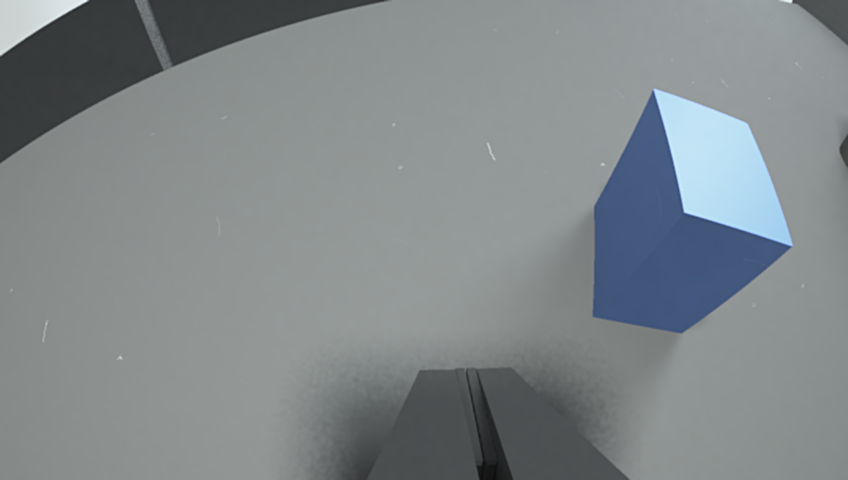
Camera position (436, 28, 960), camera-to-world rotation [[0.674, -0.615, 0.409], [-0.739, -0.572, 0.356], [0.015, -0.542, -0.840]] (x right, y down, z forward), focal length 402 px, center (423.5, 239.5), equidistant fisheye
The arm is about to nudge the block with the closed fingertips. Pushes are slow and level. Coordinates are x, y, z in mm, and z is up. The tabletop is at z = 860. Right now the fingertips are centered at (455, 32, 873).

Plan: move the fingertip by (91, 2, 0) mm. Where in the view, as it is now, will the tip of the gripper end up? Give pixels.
(629, 169)

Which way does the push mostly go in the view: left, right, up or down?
up

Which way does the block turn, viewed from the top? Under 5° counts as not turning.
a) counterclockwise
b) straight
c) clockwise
c

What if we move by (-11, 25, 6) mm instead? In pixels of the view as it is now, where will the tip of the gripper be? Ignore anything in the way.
(342, 348)

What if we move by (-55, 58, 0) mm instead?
(142, 376)

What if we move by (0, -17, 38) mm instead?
(596, 423)

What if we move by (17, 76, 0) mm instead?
(304, 172)

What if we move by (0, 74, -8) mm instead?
(270, 226)
